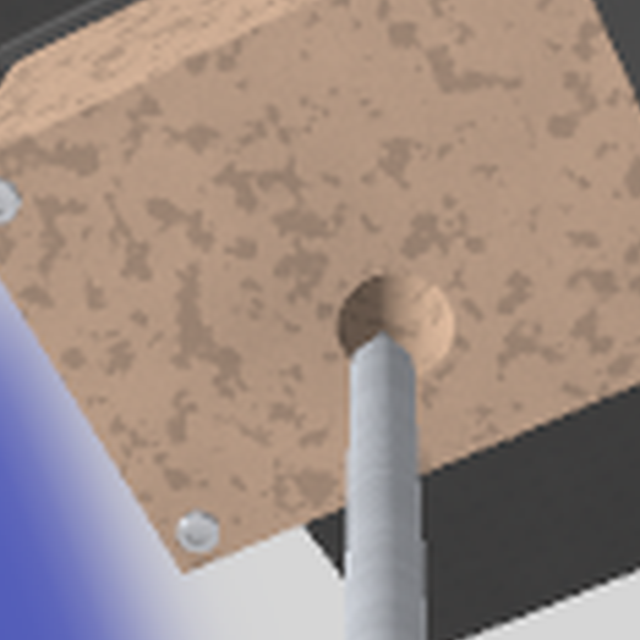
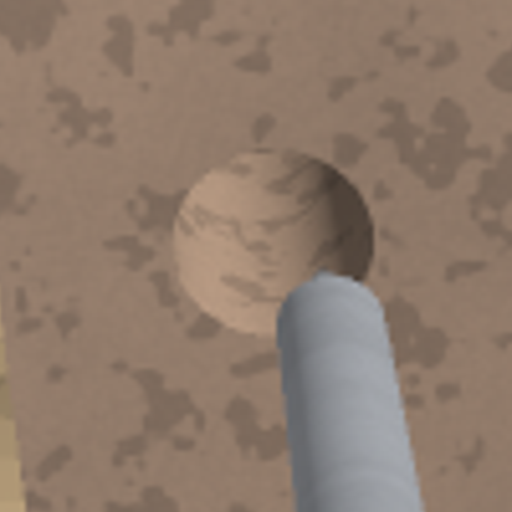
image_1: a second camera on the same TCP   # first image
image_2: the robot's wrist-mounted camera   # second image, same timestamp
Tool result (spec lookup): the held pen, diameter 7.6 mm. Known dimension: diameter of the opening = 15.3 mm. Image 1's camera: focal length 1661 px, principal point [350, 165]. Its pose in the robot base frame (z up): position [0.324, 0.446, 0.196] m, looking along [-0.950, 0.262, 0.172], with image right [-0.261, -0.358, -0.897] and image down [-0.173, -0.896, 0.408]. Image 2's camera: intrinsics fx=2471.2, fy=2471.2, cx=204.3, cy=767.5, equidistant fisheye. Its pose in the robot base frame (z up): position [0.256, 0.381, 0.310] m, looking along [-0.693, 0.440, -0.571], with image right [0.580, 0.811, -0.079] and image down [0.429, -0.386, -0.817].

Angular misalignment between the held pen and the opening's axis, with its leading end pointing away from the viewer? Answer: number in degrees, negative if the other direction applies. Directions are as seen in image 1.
0
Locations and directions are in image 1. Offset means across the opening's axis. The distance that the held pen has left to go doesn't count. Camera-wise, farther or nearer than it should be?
Nearer
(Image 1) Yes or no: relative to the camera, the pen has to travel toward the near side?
No
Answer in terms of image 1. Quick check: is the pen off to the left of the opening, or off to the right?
It's off to the left.
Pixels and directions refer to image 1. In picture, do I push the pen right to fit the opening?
Yes
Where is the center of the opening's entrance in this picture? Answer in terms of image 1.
[395, 327]
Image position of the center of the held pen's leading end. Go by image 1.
[382, 332]
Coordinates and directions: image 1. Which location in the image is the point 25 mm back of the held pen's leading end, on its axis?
[383, 436]
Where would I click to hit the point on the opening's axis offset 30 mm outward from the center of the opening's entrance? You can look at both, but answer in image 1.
[398, 448]
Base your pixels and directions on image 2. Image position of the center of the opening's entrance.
[273, 244]
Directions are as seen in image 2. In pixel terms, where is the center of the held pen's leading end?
[322, 273]
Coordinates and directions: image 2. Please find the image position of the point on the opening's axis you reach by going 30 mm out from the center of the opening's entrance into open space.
[294, 422]
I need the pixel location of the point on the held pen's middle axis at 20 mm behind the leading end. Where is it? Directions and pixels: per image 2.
[340, 393]
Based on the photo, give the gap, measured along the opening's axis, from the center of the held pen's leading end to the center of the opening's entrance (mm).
7.1
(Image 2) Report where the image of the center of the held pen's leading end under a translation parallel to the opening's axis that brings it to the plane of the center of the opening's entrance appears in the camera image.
[316, 236]
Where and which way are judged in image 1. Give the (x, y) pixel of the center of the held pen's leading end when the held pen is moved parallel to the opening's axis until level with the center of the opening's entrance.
[382, 307]
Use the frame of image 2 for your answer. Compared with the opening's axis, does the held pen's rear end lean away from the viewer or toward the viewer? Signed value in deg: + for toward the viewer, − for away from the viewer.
0
